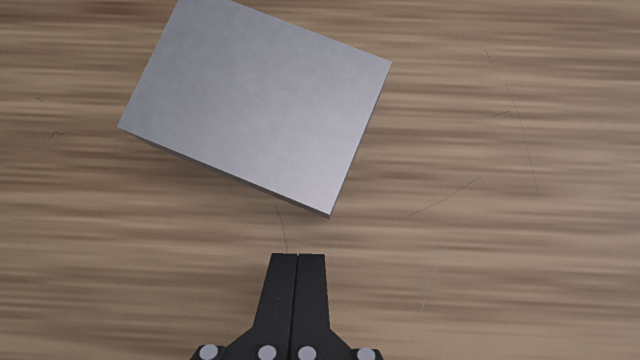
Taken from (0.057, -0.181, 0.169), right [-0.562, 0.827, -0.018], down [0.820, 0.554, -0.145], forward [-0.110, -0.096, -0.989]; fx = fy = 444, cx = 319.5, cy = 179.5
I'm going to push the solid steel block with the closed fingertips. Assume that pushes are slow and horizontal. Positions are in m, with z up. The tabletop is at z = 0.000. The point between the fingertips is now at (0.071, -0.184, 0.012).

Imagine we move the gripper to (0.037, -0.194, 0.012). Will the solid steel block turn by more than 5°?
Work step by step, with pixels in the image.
The push goes from (298, 275) to (328, 178).
In the image, it goes mostly up.
The center of mass is at (261, 107).
The push's line passes right of the center of mass.
Pushing up, right of the center of mass, turns it counterclockwise.
Answer: Yes
